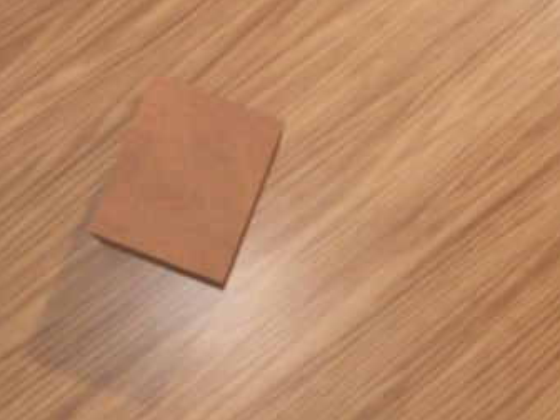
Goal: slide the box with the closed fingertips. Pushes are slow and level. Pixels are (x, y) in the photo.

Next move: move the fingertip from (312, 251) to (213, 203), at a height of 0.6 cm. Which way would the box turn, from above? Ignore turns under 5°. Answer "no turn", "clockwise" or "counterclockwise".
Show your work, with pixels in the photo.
In the photo, it goes mostly left.
The center of mass is at (190, 185). Projected to the push's height, it's at (192, 193).
The push's line passes through the center of mass.
Pushing left, through the center of mass, slides it with almost no turn.
Answer: no turn
